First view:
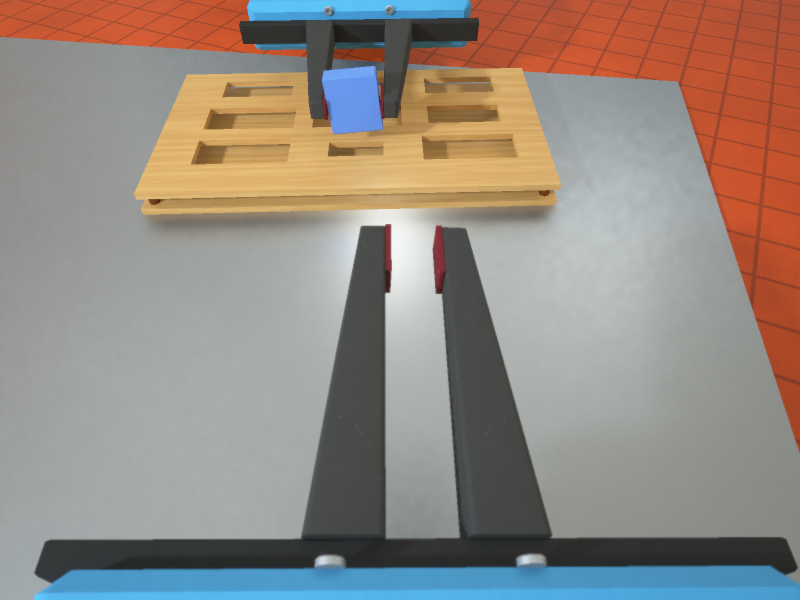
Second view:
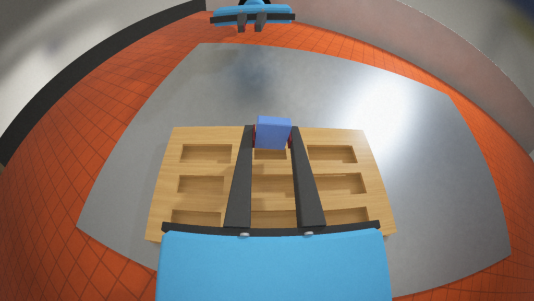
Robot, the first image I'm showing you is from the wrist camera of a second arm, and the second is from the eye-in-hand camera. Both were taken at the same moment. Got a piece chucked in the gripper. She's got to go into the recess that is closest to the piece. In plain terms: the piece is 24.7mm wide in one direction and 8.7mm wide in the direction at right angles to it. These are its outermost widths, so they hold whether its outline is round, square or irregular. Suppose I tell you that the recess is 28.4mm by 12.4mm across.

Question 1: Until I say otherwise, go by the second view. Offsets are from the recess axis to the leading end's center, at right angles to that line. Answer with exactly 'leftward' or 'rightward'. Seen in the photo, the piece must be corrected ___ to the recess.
rightward
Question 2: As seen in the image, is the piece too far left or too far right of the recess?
Too far left
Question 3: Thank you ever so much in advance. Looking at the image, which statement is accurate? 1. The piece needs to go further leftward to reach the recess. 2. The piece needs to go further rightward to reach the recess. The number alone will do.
2
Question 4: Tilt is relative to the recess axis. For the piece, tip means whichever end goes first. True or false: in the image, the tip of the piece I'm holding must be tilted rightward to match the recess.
True
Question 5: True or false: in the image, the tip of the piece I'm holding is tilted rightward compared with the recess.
False
